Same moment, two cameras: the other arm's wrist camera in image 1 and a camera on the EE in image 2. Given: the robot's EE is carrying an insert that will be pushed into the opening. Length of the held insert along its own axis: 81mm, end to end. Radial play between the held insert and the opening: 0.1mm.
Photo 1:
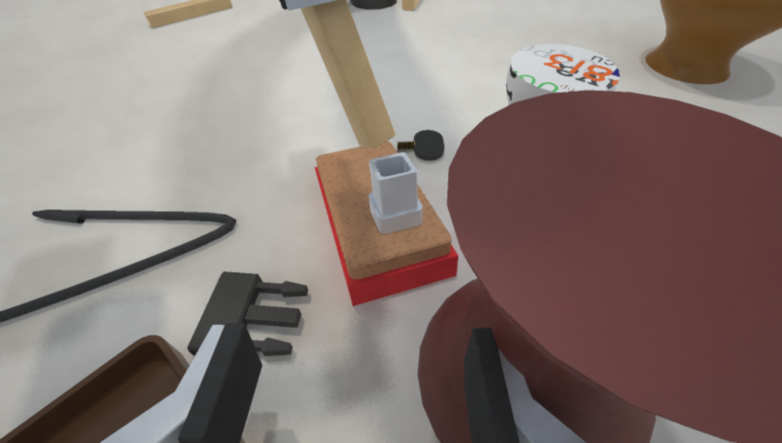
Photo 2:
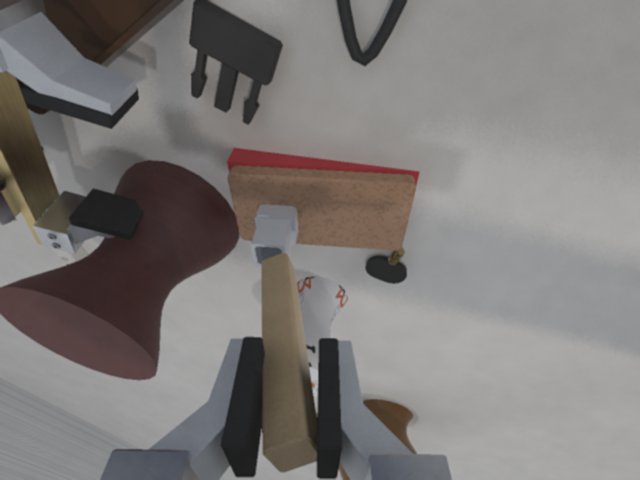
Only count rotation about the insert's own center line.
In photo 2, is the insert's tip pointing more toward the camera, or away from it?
away

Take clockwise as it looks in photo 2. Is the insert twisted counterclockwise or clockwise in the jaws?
counterclockwise

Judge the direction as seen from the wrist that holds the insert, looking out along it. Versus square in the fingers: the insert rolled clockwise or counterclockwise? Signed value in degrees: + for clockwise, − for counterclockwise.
-20

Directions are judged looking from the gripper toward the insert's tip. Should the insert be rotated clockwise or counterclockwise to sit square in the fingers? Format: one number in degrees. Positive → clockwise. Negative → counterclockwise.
20
